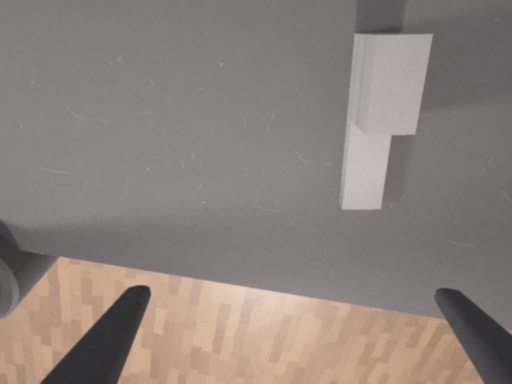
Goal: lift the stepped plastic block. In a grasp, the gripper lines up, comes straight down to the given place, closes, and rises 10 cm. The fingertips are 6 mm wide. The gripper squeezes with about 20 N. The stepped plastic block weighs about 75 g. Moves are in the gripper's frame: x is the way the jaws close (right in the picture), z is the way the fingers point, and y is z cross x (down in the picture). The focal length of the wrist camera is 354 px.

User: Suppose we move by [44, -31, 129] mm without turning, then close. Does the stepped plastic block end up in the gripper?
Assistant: Yes.

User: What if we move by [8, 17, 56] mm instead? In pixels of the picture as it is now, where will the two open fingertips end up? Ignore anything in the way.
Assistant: [206, 239] and [390, 240]

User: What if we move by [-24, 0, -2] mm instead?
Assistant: [68, 295] and [356, 298]
